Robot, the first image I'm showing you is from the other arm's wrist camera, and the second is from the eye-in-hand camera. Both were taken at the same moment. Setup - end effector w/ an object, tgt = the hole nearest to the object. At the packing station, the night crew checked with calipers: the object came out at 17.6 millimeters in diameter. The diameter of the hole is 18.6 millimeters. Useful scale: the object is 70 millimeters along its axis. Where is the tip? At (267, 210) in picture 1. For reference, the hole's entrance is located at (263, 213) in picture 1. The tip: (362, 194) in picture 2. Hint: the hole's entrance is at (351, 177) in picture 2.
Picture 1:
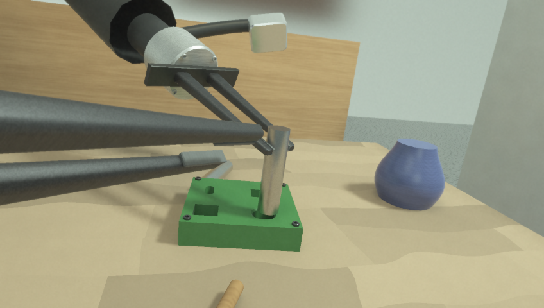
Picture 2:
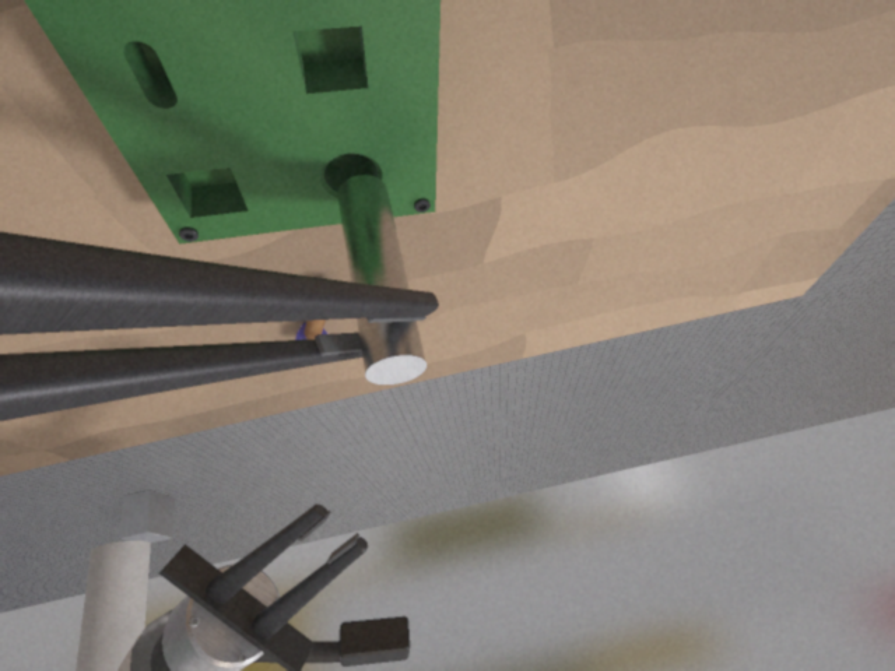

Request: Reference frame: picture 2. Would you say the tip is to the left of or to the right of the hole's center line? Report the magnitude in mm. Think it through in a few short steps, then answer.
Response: Tip at (362, 194), hole at (351, 177)
Gap along the axis ≈ 5.0 mm
Pushed straight in, it lands at (361, 184)
Its miss has a component of 8.3 px to the right
Scale that way ≈ 2.87 px/mm
Offset = 8.3 / 2.87 = 2.9 mm
So: 2.9 mm right
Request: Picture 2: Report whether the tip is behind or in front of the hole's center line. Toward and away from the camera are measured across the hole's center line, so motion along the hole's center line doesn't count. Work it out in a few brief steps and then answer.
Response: Picture 2: tip at (362, 194), hole at (351, 177)
Picture 1: tip at (267, 210), hole at (263, 213)
Let g be the gap along the axis, d the offset away from picture 2's camera, and s the offset to the right in picture 2
s ≈ 2.9 mm
In picture 2 it looks 6.0 mm out along the axis: 0.68 g + 0.73 d - 0.01 s = 6.0
In picture 1 it looks 3.1 mm out along the axis: 0.9 g - 0.43 d + 0.05 s = 3.1
Solving: g = 5.0 mm, d = 3.6 mm
So: behind
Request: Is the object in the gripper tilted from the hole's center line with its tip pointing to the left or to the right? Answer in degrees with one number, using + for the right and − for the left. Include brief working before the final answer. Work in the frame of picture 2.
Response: Tip at (362, 194)
50 mm back along its center line: (385, 313)
If it were straight, that would be at (382, 313)
The difference has a component of 2.8 px to the right
At about 3.32 px/mm, that's 2.8 / 3.32 = 0.8 mm
Its back end leans asin(0.8 / 50) = 1° that way, so its tip points to the left
So: -1
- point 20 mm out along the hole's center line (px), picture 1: (266, 191)
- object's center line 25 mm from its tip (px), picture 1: (271, 182)
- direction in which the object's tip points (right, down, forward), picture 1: [-0.13, 0.95, 0.28]
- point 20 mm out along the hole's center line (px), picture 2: (358, 220)
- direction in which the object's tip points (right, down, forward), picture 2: [-0.22, -0.85, 0.48]
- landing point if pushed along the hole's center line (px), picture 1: (267, 215)
